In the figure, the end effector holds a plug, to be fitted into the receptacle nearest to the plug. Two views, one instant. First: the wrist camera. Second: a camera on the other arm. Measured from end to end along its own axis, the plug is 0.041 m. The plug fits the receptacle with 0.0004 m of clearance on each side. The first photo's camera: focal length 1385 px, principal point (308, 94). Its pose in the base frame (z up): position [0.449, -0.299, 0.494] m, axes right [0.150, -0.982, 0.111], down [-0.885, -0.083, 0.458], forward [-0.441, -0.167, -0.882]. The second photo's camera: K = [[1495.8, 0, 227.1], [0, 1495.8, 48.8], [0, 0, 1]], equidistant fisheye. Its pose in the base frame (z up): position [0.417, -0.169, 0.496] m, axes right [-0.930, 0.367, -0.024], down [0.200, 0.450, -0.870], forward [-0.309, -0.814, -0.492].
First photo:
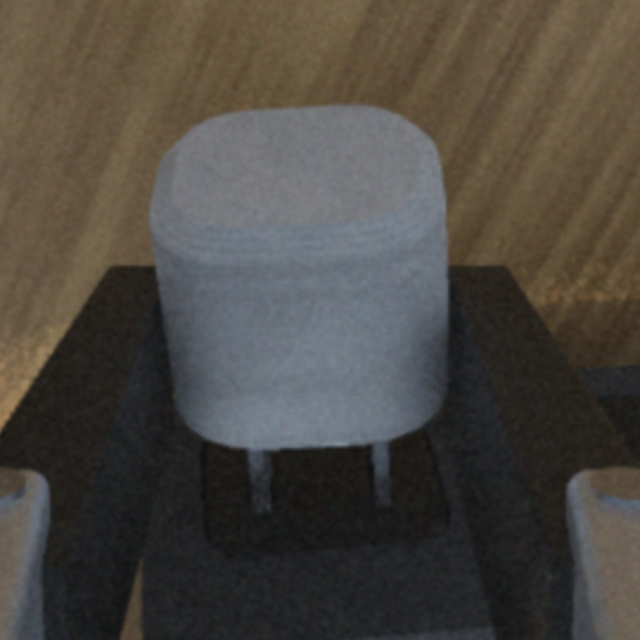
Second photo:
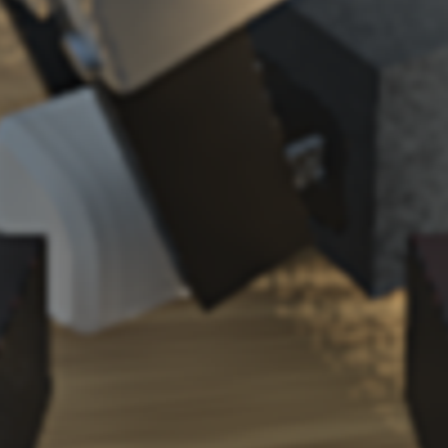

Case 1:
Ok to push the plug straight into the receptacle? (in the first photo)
Not yet. Tilt the plug's rear end 4° right, pivoting on its tip. Turn it 6° counterclockwise, as seen from its rear end. Move the plug 2 mm to the far side. Then guide it straight in.

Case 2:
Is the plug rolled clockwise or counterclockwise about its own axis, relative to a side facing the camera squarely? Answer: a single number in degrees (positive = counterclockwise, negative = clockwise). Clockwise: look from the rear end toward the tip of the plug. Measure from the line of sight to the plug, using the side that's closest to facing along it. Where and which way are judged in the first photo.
-3
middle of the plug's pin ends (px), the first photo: (322, 490)
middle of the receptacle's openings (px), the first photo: (321, 482)
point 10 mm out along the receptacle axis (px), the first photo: (321, 410)
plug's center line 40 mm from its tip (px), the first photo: (296, 172)
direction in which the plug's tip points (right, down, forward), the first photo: [0.07, 0.87, 0.48]
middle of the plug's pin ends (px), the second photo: (291, 132)
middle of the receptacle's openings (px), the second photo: (295, 142)
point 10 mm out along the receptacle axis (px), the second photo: (233, 163)
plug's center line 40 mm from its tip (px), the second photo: (36, 228)
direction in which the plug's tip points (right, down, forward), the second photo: [0.83, -0.28, 0.49]
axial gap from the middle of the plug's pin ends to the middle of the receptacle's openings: 1 mm
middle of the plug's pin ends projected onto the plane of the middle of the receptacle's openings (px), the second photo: (295, 131)
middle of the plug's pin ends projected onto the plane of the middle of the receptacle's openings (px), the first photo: (322, 494)

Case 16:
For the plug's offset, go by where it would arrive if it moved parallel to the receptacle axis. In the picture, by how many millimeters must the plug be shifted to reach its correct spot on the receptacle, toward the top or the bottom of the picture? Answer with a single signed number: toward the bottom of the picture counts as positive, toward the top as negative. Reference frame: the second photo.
+1 mm

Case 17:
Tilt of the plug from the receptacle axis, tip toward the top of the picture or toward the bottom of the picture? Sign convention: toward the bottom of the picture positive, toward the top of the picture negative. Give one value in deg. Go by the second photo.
-2
